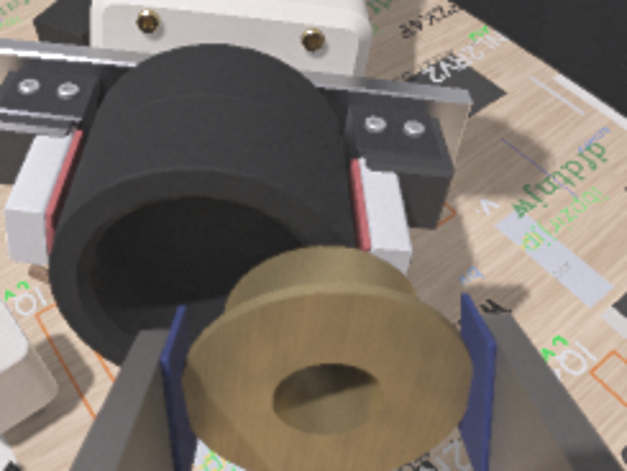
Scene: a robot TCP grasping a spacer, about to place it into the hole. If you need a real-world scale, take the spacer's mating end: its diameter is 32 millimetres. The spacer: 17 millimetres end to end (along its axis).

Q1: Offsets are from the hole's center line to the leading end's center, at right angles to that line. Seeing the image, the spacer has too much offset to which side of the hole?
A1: The right

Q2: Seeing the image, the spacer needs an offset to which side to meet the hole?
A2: The left

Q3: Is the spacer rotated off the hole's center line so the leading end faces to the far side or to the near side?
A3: far side

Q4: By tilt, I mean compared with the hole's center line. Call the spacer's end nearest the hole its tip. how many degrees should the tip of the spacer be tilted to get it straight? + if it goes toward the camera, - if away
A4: +3°

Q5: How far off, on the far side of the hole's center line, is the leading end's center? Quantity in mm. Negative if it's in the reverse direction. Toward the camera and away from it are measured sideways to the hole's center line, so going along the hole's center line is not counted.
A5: 2.2

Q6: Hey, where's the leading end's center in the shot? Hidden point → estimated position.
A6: (322, 323)

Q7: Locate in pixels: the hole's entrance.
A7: (201, 295)

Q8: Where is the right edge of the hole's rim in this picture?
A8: (317, 297)

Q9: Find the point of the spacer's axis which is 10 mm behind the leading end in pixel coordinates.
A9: (325, 368)

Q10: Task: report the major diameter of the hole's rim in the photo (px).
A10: 230 px

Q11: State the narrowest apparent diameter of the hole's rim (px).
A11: 161 px

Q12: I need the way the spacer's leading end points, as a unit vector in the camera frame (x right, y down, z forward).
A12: [-0.01, -0.49, 0.87]

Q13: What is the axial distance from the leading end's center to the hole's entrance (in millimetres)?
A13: 3.6 mm

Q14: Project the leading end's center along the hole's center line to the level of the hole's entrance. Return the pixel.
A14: (321, 307)

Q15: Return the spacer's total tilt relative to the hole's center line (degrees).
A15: 3°
